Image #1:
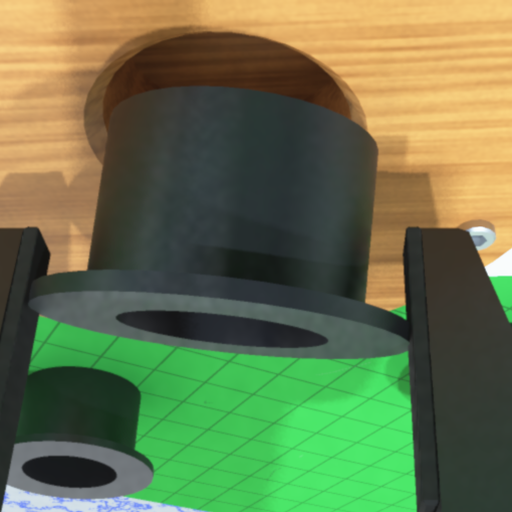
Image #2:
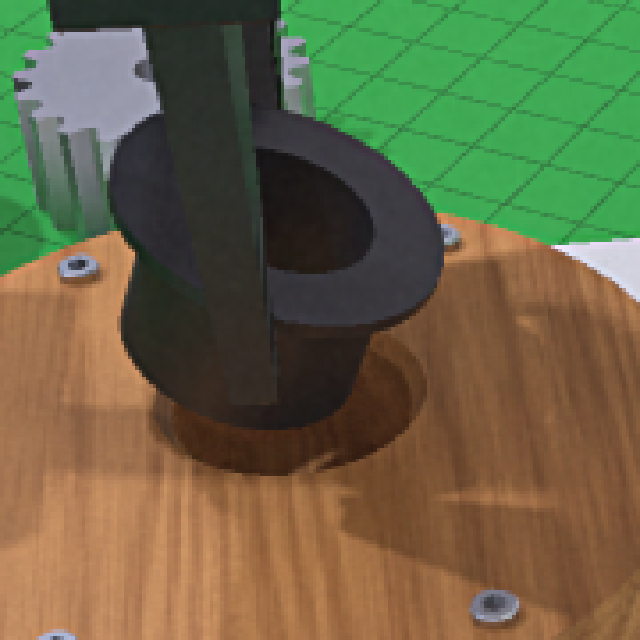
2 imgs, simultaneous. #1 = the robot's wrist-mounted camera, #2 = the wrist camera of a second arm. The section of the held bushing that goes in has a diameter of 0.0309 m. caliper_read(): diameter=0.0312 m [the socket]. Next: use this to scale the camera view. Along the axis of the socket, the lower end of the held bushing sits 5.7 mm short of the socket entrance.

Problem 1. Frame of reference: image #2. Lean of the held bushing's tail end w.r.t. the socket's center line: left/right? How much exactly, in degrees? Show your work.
Leading end at x=239, y=345
20 mm back along its center line: x=277, y=223
If it were straight, that would be at x=219, y=208
The difference has a component of 54.8 px right
At about 8.22 px/mm, that's 54.8 / 8.22 = 6.7 mm
Its tail end leans asin(6.7 / 20) = 20° that way, so its leading end points left
Final answer: Right, 20 degrees
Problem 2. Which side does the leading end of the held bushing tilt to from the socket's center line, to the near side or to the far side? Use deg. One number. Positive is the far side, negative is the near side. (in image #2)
8
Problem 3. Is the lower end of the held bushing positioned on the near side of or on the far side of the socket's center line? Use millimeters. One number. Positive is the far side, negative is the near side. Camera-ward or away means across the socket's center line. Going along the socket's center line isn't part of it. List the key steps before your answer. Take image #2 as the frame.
Image #2: leading end at x=239, y=345, socket at x=290, y=393
Image #1: leading end at x=245, y=141, socket at x=227, y=138
Let g be the gap along the axis, d the offset away from image #2's camera, and s the offset to the right in image #2
s ≈ -5.6 mm
In image #2 it looks 6.7 mm out along the axis: 0.82 g + 0.57 d + 0.01 s = 6.7
In image #1 it looks 2.1 mm across the axis (right is positive): 0.97 d + 0.25 s = 2.1
Solving: g = 5.7 mm, d = 3.6 mm
Final answer: 3.6
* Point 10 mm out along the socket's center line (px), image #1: x=222, y=202
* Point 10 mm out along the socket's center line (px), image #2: x=281, y=327
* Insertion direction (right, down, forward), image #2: [0.02, 0.72, 0.69]
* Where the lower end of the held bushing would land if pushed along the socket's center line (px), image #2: x=245, y=382
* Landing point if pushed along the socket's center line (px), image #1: x=247, y=105
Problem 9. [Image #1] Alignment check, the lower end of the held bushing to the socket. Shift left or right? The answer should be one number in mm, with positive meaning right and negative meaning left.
-2.2
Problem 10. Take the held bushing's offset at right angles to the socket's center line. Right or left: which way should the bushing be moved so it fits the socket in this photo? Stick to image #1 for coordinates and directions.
left
